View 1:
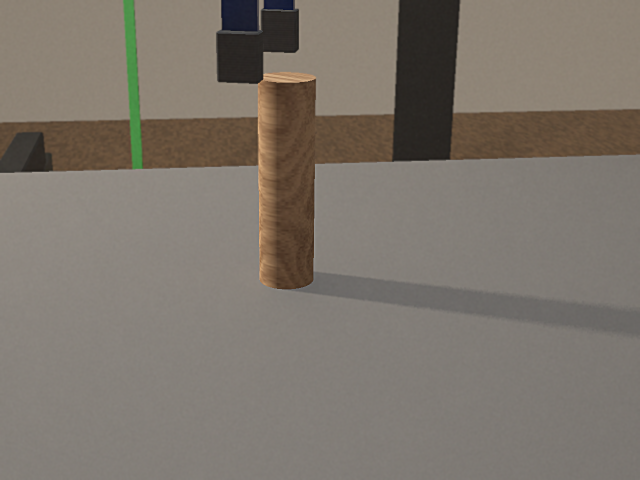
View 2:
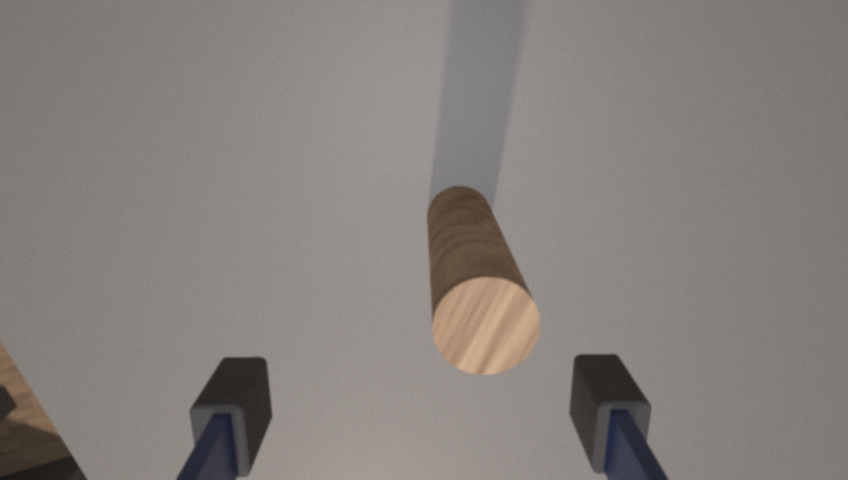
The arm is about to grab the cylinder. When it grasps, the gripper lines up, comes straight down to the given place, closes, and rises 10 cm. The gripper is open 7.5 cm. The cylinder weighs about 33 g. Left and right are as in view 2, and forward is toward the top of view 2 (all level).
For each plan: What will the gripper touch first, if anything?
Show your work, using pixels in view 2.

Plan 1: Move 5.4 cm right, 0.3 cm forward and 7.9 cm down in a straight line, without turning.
Path of the gripper's tip: (420, 387) to (561, 264)
Height above the table: 10.2 cm to 2.2 cm
After 7.4 cm, a finger hits the cylinder at (431, 264).
Answer: The cylinder
